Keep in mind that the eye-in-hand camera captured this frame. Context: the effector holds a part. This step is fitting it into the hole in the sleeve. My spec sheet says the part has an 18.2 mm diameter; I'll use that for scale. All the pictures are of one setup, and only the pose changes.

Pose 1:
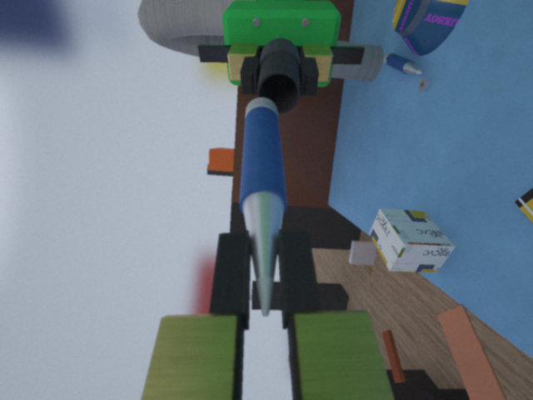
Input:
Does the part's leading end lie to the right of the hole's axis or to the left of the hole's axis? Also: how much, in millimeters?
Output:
8.6 mm left

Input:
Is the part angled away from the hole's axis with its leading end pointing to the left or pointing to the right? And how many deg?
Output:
4° left

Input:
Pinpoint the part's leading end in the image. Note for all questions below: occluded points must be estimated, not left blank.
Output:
(261, 112)

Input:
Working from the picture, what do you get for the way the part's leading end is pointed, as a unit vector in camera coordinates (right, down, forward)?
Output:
[-0.02, -0.72, 0.69]

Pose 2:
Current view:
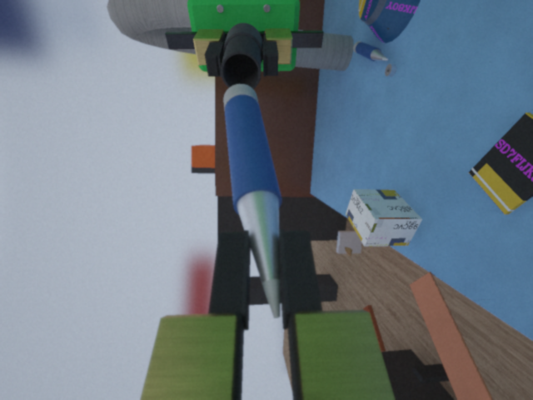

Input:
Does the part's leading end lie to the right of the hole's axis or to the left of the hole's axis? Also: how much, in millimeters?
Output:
1.3 mm right

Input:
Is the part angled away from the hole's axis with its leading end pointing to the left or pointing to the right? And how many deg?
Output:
8° left

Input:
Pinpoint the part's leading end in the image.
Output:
(240, 99)

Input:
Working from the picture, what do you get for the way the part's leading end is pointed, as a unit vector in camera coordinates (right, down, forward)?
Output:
[-0.16, -0.78, 0.61]

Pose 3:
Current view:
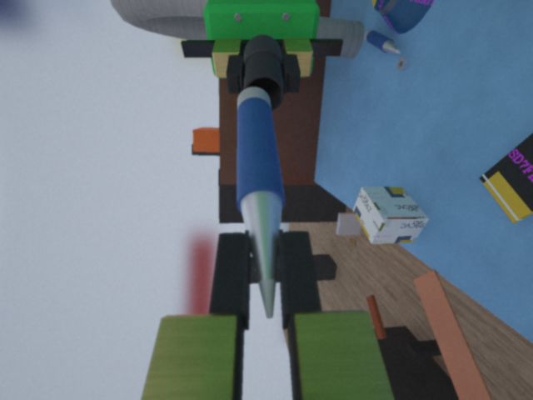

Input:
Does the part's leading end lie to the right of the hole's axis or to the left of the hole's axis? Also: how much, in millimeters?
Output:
5.9 mm left

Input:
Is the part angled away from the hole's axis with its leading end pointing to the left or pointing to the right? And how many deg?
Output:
3° left

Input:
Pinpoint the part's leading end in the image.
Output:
(253, 101)

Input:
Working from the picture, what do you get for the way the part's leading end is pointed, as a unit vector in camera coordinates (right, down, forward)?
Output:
[-0.07, -0.77, 0.64]

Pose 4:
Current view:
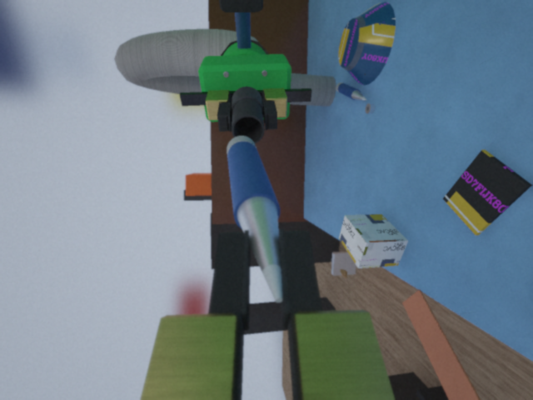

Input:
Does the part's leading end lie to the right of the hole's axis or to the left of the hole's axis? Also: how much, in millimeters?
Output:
4.8 mm left

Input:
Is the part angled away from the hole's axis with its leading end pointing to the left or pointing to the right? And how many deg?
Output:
5° left

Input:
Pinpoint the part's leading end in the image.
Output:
(241, 149)

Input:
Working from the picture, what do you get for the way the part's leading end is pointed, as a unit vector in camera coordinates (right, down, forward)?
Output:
[-0.17, -0.50, 0.85]

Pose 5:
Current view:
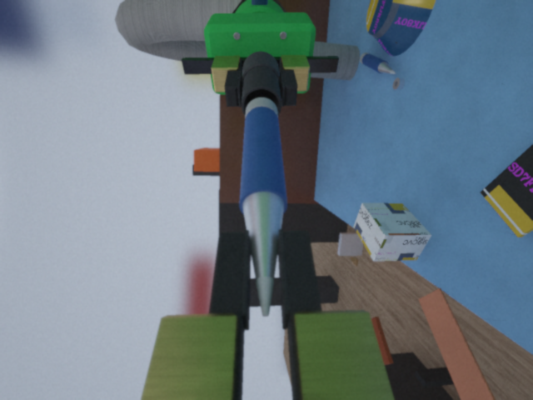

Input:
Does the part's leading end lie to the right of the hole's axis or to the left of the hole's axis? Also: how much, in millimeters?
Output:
0.0 mm

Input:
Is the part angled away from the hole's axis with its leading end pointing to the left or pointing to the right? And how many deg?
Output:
0°

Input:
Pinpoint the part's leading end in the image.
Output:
(261, 112)

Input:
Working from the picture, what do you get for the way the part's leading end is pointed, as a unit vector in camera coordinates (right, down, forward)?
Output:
[-0.02, -0.72, 0.69]

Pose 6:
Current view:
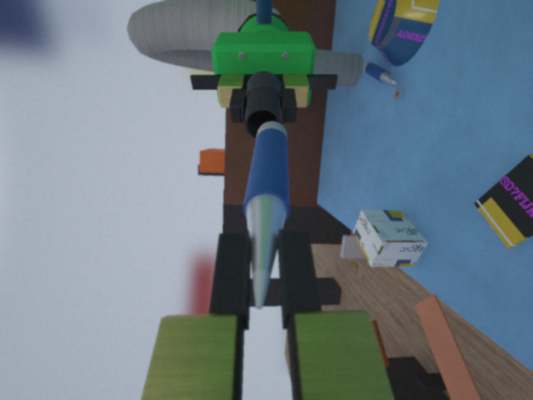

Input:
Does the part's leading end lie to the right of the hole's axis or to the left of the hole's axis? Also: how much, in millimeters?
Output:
5.7 mm right

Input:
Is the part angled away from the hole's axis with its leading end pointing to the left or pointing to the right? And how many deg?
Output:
3° right

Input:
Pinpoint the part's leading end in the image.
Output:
(272, 135)

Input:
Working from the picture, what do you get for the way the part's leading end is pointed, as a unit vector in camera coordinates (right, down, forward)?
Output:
[0.05, -0.59, 0.80]

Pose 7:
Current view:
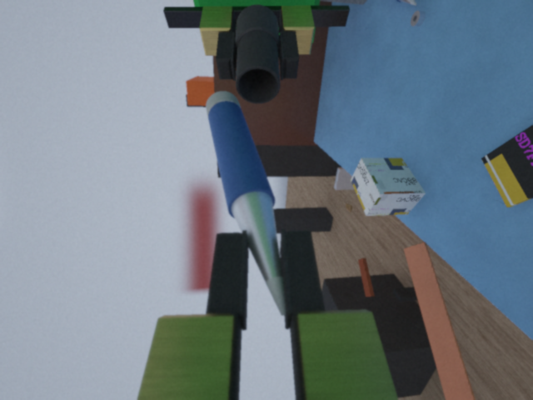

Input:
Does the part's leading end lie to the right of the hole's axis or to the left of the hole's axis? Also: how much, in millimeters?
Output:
18.7 mm left

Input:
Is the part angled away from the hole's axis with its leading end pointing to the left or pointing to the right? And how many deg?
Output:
12° left

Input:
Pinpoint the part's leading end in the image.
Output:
(222, 106)

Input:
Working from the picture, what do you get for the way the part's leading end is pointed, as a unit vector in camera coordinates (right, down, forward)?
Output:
[-0.26, -0.74, 0.62]

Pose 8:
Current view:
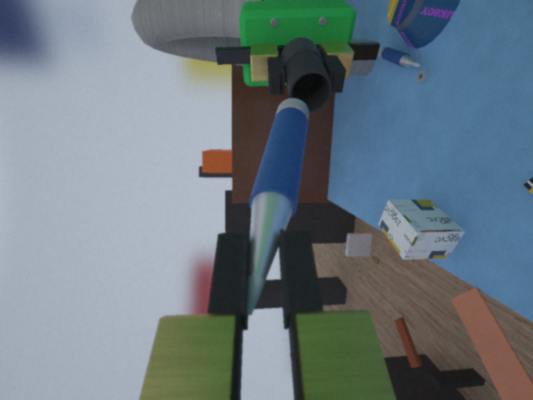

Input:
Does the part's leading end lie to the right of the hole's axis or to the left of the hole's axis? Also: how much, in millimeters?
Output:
12.1 mm left

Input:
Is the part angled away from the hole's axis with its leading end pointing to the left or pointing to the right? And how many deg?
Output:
11° right

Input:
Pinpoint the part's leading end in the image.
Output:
(293, 112)

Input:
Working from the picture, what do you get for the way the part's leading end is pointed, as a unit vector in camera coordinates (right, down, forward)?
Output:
[0.18, -0.71, 0.68]
